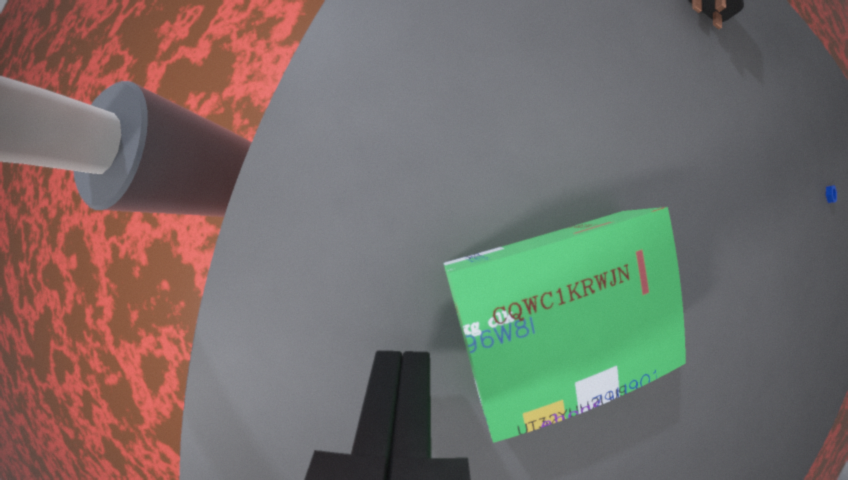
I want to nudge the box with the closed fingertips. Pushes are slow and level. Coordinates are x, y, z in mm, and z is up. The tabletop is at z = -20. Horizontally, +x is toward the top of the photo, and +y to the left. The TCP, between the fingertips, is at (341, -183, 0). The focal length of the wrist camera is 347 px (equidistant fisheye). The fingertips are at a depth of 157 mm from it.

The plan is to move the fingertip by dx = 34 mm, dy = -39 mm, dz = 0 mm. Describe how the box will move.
It slides, and turns clockwise by about 20° (seen from above).

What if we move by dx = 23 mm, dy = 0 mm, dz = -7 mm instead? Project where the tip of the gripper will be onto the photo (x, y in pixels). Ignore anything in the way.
(403, 319)

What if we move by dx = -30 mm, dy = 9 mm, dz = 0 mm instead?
(386, 421)

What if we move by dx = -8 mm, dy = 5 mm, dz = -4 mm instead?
(394, 380)

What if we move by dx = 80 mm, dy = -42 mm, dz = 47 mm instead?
(524, 185)

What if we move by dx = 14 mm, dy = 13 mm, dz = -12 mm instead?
(379, 333)
